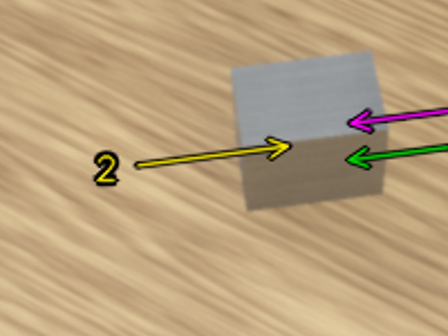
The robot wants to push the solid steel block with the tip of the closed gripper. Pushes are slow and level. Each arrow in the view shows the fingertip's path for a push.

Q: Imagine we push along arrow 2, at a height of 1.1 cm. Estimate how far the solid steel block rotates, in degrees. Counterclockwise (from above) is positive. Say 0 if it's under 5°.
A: 0
